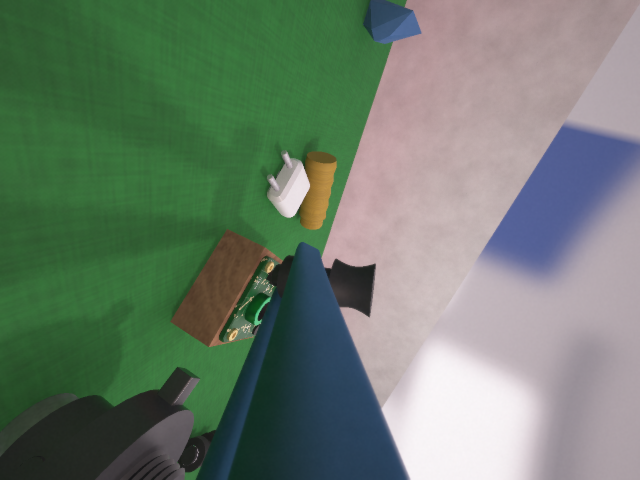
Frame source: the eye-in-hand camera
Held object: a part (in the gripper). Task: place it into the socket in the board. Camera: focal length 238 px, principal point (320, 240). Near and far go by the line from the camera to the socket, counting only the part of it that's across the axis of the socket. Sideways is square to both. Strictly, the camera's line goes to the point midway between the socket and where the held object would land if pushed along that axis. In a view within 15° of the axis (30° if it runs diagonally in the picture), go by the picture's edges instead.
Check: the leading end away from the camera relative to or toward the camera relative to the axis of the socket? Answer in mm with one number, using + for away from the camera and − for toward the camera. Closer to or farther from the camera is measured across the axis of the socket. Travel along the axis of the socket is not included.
-25
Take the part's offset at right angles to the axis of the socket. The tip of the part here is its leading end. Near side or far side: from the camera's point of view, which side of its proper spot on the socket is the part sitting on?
Near side
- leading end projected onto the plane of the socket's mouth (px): (269, 271)
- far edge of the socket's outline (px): (267, 312)
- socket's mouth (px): (263, 311)
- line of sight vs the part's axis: 65 degrees
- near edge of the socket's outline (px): (260, 310)
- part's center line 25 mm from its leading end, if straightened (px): (317, 295)
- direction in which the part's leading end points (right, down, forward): [-0.96, -0.10, 0.27]
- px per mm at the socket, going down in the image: 1.7
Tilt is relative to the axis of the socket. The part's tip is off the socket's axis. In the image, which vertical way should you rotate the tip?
Up
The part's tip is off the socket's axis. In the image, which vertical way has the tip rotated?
Down
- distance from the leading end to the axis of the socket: 33 mm
